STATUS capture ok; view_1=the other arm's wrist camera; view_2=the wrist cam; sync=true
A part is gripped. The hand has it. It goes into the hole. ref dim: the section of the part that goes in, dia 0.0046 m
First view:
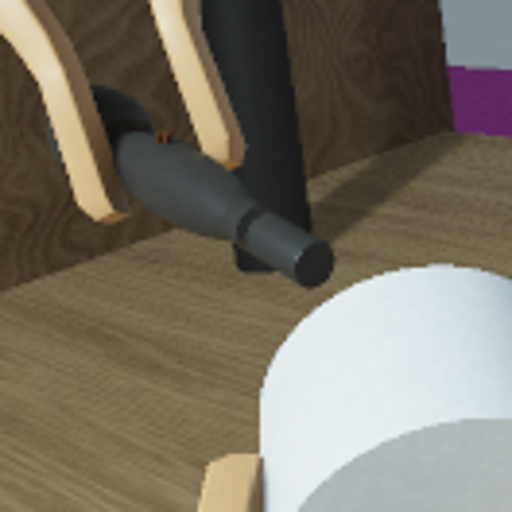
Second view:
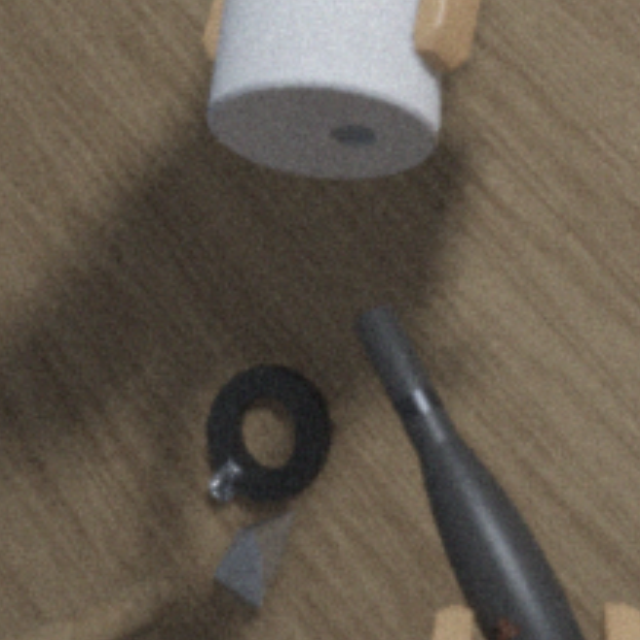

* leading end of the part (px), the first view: [315, 265]
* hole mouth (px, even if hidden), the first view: [381, 413]
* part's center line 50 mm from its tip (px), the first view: [115, 143]
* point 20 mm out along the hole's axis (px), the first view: [355, 264]
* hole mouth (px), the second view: [354, 136]
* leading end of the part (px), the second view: [372, 315]
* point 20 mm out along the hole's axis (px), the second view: [340, 307]
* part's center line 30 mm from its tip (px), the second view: [509, 584]
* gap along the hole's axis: 21.2 mm
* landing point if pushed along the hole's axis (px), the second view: [385, 132]
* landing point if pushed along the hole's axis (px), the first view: [335, 424]

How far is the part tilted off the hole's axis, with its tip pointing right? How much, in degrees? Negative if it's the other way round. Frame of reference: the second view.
-29

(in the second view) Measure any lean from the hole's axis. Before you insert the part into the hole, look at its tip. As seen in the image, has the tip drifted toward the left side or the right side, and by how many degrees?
The left side, 29 degrees

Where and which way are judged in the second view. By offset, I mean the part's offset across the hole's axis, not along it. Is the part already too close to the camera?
Yes

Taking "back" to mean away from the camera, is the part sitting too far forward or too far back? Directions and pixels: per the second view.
too far forward
